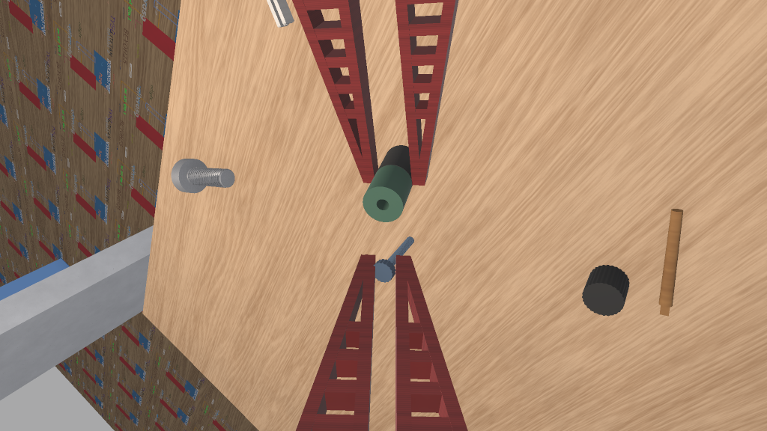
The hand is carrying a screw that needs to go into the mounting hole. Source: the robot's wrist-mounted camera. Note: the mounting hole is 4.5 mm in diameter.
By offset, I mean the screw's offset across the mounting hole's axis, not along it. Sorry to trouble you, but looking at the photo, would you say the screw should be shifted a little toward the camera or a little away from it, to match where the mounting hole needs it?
toward

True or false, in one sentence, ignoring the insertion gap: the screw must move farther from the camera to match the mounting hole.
False, it must not move farther from the camera.

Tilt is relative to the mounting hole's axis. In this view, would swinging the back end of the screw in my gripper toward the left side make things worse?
Yes

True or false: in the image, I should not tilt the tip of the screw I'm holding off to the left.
False

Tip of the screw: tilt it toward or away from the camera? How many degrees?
Toward, 5°

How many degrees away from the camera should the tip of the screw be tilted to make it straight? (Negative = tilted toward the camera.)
-5°

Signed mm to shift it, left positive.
13.7 mm
